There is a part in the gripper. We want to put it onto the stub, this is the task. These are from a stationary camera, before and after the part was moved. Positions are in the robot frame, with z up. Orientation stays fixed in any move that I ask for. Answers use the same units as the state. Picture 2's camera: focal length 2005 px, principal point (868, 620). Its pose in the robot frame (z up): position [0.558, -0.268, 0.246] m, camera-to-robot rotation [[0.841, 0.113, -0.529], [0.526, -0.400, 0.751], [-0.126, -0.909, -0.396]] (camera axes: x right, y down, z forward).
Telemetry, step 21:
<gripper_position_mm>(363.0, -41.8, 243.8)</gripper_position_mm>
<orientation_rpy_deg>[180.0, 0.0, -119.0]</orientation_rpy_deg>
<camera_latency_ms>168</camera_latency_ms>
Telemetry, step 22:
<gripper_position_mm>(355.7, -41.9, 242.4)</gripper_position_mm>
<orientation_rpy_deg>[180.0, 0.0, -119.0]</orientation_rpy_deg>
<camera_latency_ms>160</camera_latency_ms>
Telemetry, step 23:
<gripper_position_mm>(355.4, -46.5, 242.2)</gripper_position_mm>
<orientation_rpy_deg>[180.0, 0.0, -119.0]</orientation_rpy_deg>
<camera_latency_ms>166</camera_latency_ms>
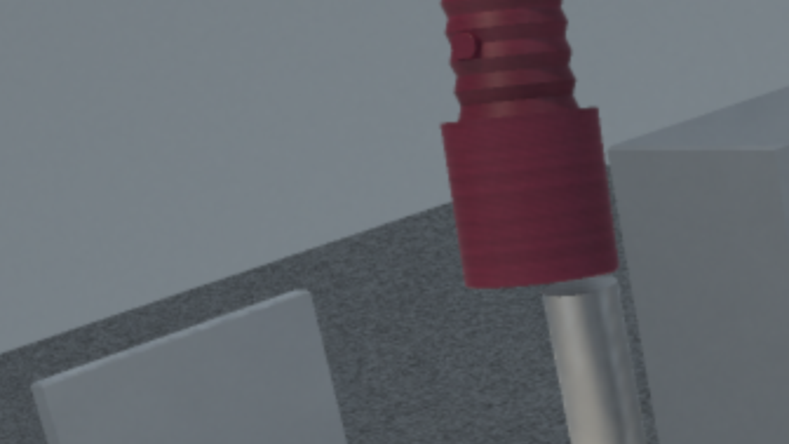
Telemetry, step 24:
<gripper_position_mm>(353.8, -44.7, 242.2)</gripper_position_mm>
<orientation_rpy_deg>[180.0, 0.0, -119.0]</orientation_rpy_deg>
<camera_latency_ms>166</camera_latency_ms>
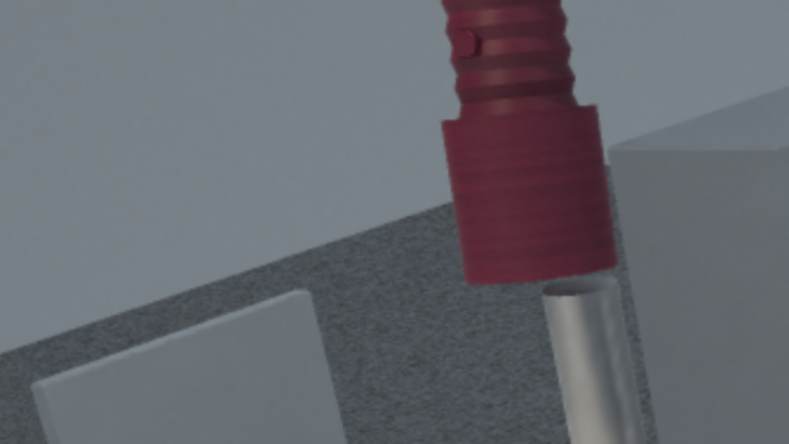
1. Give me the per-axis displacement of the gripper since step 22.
(-1.9, -2.8, -0.2)

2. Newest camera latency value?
166 ms

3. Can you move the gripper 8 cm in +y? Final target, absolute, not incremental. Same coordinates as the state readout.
(353.8, 35.3, 242.2)
